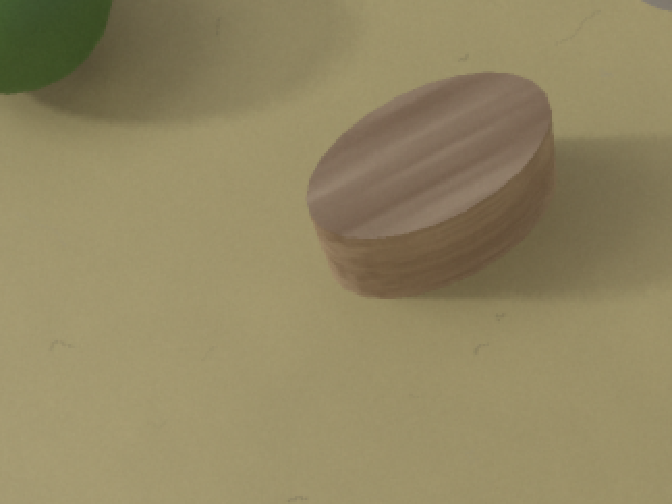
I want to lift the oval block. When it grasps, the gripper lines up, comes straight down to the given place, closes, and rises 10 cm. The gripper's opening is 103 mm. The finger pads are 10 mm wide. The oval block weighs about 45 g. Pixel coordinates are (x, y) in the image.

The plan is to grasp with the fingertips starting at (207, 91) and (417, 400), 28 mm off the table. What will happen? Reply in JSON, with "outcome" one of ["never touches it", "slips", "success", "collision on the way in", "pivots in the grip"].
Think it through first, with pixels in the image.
Way in: clear.
The fingers overlap it by 12 mm from their tips.
They meet a corner or a slope.
That's too steep for friction to hold.
Answer: {"outcome": "slips"}
